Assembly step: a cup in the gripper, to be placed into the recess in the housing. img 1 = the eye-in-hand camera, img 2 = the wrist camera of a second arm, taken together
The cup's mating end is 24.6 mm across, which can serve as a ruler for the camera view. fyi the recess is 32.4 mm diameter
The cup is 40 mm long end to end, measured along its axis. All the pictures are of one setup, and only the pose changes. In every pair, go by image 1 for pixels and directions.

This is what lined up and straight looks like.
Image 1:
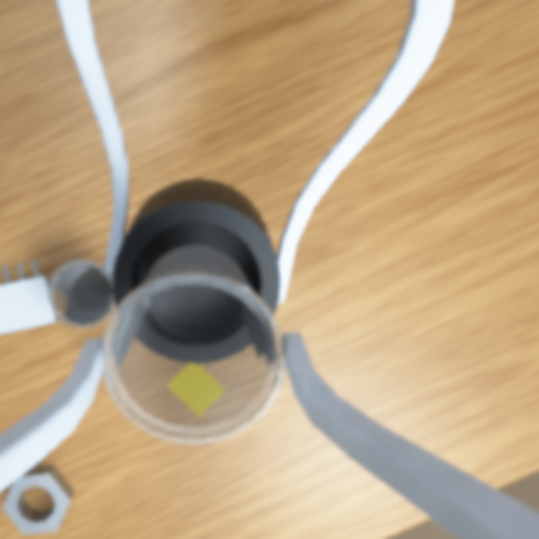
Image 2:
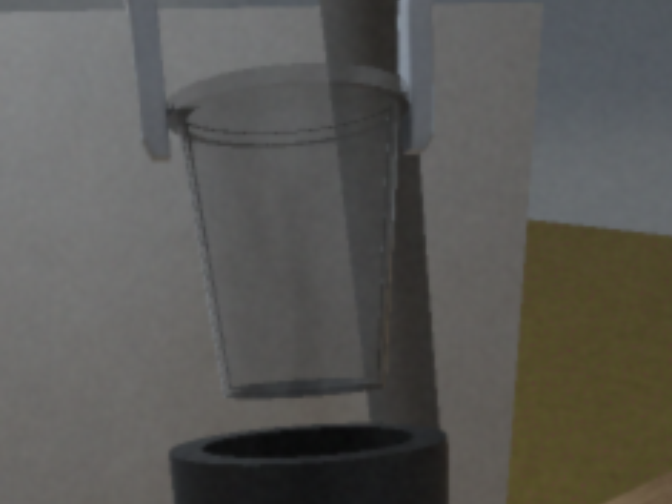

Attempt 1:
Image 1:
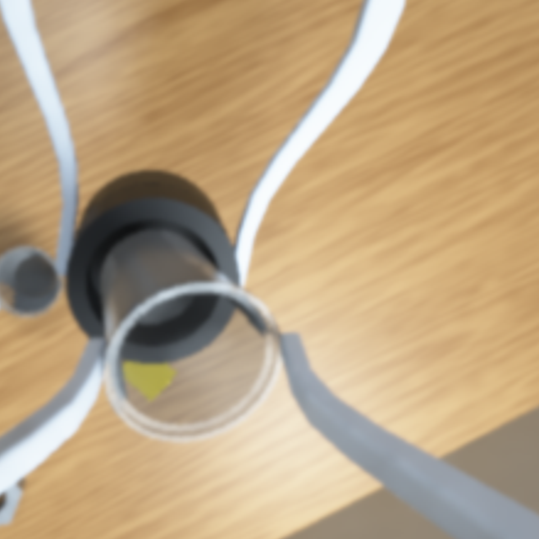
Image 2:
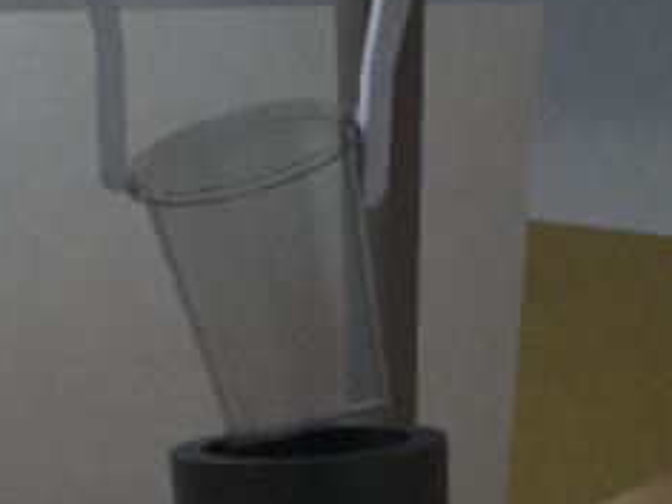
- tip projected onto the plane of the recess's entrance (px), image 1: (152, 275)
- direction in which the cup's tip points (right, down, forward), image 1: [-0.23, -0.47, 0.85]

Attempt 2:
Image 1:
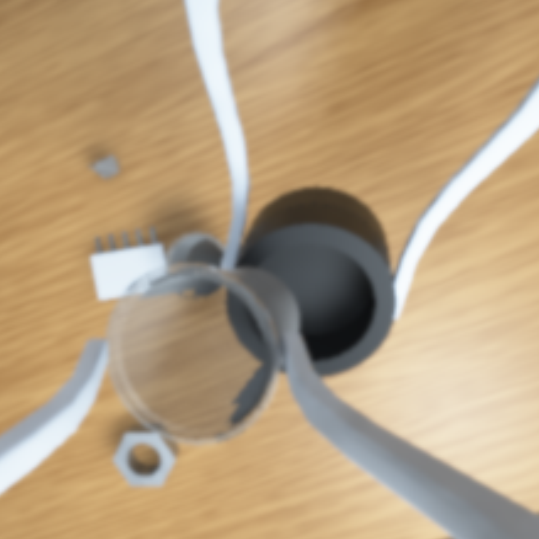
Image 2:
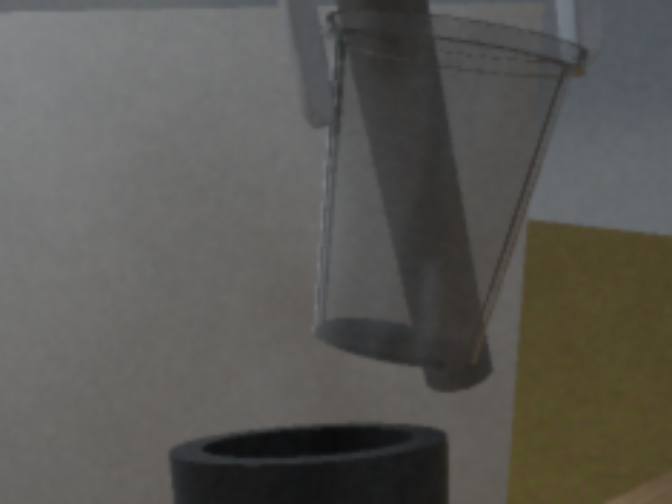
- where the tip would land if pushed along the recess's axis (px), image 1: (254, 296)
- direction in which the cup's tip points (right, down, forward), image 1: [0.37, -0.19, 0.91]

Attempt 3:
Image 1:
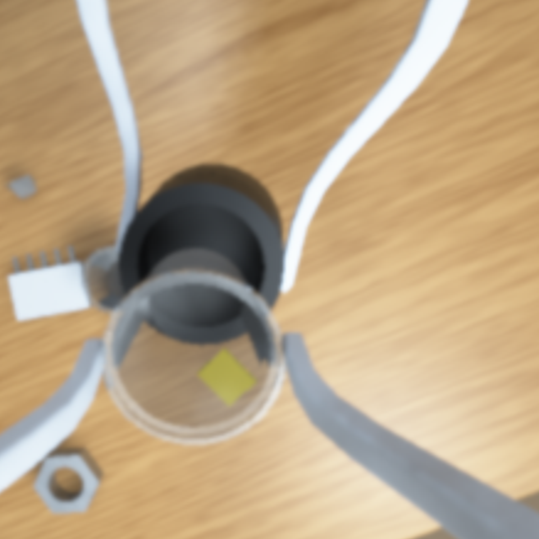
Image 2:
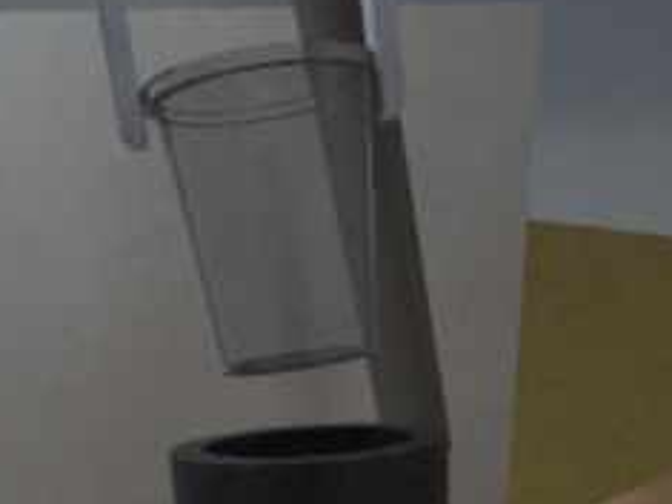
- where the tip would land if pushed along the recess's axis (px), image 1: (200, 284)
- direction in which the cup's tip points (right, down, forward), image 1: [0.04, -0.33, 0.94]

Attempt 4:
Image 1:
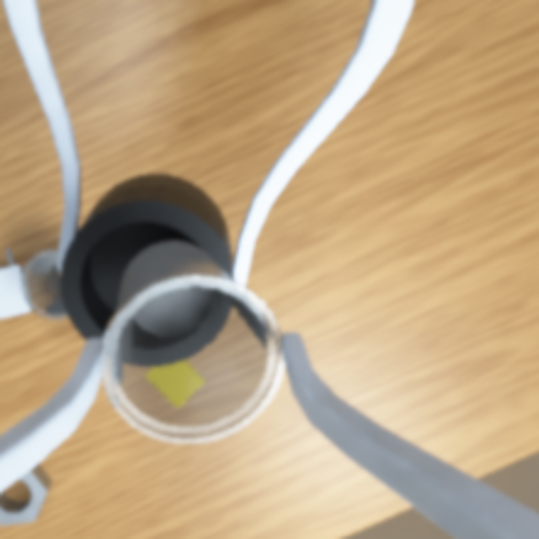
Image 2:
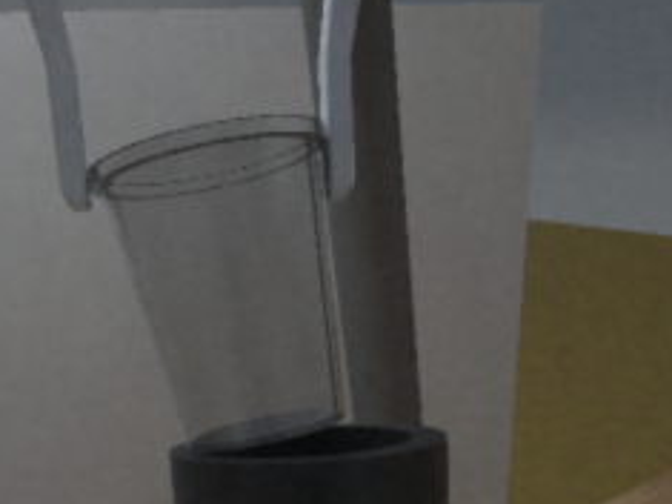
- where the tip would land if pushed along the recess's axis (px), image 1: (172, 289)
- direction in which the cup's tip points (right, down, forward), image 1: [-0.11, -0.38, 0.92]
